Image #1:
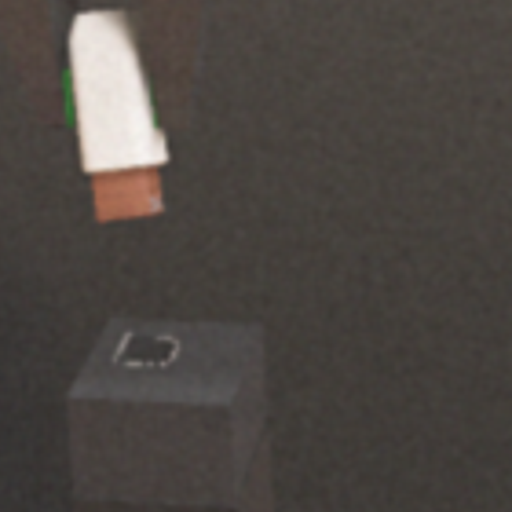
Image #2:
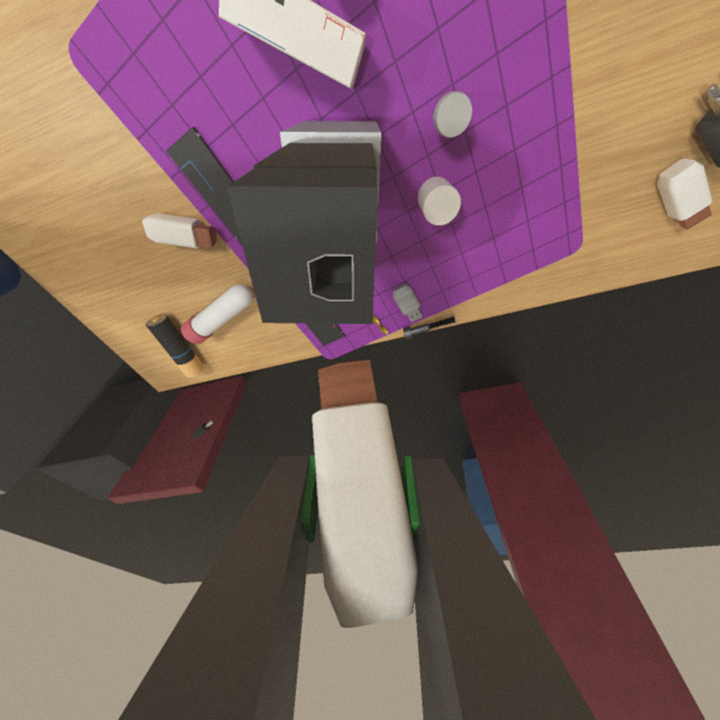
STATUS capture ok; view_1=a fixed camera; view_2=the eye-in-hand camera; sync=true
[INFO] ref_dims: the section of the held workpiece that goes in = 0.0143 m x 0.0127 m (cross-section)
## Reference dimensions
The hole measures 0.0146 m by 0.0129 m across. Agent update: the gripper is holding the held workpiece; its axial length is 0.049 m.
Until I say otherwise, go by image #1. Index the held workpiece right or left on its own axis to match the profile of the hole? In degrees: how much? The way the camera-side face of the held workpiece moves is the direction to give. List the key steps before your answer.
Across its tip, its midline runs from [106, 219] to [157, 213]
Matched to the hole, that would run from [106, 219] to [157, 213]
So it's rolled about 0°
Answer: 0°
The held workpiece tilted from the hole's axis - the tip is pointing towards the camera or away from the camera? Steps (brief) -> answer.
If it were straight, the held workpiece would be seen about 67° from end-on
It's seen about 88° from end-on
Its rear end leans 88 - 67 = 21° away from the camera, so its tip points towards the camera
Answer: Towards
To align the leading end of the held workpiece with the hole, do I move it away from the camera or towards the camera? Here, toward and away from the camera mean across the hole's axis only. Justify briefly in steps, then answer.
Image #1: tip at [131, 216], hole at [147, 350]
Image #2: tip at [344, 375], hole at [331, 278]
Let g be the gap along the axis, d the offset away from image #1's camera, and s the offset to the right in image #1
s ≈ -1.7 mm
In image #1 it looks 32.2 mm out along the axis: 0.9 g + 0.45 d = 32.2
In image #2 it looks 23.2 mm out along the axis: 0.46 g + 0.79 d + 0.41 s = 23.2
Solving: g = 29.1 mm, d = 13.3 mm
Answer: Towards
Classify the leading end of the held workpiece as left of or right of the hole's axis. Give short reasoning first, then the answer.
Tip at [131, 216], hole at [147, 350]
Gap along the axis ≈ 29.4 mm
Pushed straight in, it lands at [138, 327]
Its miss has a component of 7.2 px left
Scale that way ≈ 4.18 px/mm
Offset = 7.2 / 4.18 = 1.7 mm
Answer: Left
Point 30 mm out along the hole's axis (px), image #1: [140, 235]
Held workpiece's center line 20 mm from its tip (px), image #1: [121, 133]
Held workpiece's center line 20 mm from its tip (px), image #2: [354, 452]
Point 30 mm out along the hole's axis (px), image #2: [320, 338]
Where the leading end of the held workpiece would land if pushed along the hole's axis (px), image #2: [348, 313]
